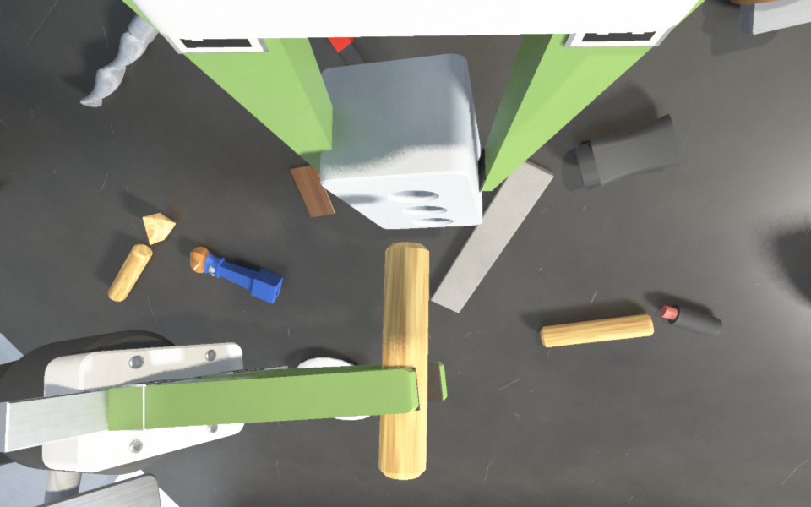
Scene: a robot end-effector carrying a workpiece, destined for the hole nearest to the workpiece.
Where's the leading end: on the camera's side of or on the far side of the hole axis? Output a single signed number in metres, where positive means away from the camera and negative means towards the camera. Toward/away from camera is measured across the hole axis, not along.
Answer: -0.001
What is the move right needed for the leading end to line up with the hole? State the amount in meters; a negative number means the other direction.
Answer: 0.002
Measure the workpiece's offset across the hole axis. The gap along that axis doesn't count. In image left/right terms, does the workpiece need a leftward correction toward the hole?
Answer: No
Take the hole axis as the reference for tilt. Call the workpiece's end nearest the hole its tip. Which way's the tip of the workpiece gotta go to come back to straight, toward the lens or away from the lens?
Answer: Toward
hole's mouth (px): [413, 196]
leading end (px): [407, 245]
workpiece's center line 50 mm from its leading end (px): [403, 408]
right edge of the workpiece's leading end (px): [423, 245]
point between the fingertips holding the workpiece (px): [429, 385]
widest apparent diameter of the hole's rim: 44 px
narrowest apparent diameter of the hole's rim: 11 px
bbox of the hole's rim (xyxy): [391, 191, 435, 202]
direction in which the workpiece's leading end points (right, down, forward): [0.02, -0.98, 0.18]
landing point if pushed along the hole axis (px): [406, 196]
